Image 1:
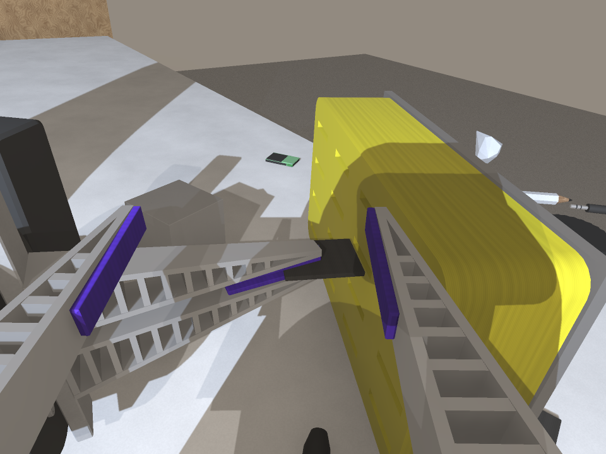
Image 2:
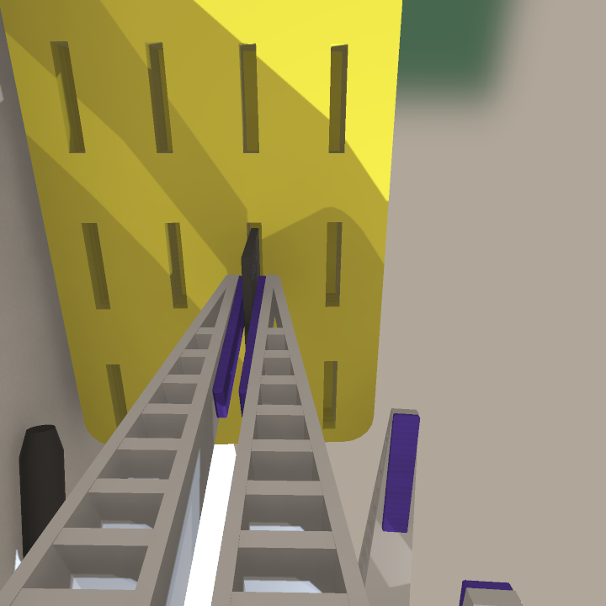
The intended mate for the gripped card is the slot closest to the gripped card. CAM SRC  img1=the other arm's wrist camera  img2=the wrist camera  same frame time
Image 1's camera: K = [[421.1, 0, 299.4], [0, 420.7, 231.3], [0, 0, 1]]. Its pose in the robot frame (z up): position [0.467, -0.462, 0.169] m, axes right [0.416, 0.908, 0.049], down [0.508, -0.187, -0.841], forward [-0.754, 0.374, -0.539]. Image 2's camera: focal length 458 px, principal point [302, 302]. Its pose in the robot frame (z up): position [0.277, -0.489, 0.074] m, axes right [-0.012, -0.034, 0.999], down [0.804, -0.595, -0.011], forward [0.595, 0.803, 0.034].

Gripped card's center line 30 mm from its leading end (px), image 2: [248, 306]
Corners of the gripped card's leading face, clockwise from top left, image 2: [251, 227], [258, 227], [261, 306], [254, 306]
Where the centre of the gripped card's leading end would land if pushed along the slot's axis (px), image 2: [256, 266]
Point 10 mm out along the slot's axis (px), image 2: [253, 276]
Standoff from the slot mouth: 2.3 mm
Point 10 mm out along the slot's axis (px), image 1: [339, 258]
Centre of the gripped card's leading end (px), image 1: [356, 256]
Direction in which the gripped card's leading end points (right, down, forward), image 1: [0.99, -0.05, 0.16]
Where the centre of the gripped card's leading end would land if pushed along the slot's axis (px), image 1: [362, 255]

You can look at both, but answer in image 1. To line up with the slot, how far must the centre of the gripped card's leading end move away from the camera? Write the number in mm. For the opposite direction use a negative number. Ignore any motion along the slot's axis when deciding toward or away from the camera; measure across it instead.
0.2
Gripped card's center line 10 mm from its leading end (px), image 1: [333, 257]
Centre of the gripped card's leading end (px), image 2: [256, 268]

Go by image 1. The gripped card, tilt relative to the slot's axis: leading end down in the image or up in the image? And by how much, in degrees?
0 degrees
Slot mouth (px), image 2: [255, 266]
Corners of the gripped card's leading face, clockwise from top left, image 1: [349, 238], [365, 271], [364, 276], [349, 242]
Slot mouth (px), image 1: [361, 256]
